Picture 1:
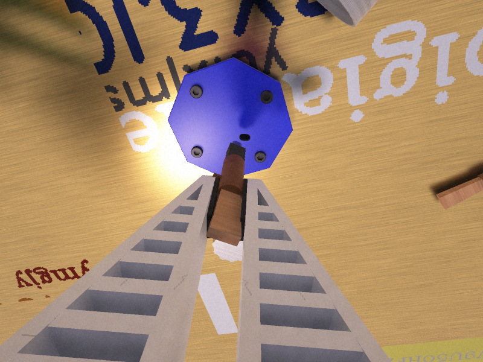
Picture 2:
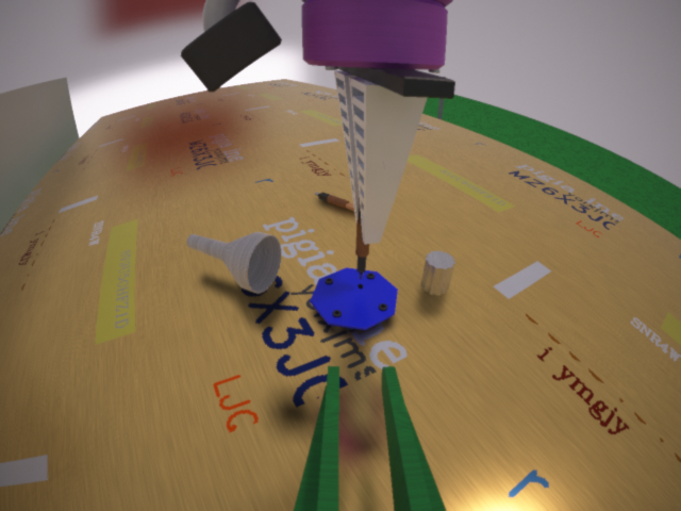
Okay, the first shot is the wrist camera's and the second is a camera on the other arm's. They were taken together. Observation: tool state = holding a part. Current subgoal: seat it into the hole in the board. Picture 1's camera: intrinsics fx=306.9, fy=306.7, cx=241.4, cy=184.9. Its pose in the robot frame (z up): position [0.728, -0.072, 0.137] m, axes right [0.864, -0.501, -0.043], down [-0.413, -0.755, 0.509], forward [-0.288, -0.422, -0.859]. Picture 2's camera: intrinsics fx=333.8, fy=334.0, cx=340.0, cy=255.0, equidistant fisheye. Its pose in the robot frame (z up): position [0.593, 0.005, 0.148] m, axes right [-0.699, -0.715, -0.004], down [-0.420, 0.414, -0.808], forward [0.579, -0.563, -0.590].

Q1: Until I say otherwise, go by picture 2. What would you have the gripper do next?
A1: Turn the part 18 deg counterclockwise, as seen from its back end. Shift the part 3.1 mm to the far side. Then guide it straight in.
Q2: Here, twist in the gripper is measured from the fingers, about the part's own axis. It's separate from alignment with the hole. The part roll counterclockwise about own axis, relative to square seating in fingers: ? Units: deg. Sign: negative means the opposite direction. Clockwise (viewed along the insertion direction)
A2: -18
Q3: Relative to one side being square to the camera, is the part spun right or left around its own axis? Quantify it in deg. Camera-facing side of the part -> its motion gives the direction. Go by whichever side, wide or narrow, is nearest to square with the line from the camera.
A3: Can't tell exactly from this view: probably between 12 deg left and 45 deg right. I'd look again from closer, or from another side.
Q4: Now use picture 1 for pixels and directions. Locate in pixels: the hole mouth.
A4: [244, 137]
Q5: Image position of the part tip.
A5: [236, 144]
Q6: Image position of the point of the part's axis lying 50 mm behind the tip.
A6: [226, 215]
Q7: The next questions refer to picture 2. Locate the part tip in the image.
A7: [360, 277]
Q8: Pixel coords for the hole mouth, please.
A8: [360, 286]
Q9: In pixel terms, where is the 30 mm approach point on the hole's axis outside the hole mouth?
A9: [362, 247]
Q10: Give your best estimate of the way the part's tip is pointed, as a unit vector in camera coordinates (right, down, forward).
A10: [-0.01, 0.81, 0.59]
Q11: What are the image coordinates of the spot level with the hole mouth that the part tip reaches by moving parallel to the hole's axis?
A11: [360, 289]
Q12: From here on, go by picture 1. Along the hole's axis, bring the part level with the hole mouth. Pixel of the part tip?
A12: [238, 135]
